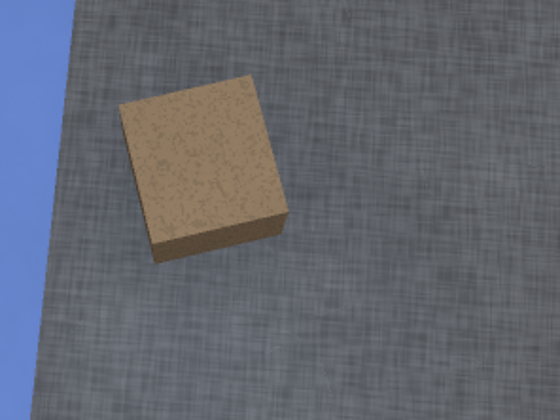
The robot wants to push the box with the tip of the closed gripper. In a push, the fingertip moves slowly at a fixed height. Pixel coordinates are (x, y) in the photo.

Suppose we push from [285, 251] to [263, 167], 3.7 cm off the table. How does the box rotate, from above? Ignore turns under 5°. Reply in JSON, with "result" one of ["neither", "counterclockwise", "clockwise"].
{"result": "counterclockwise"}
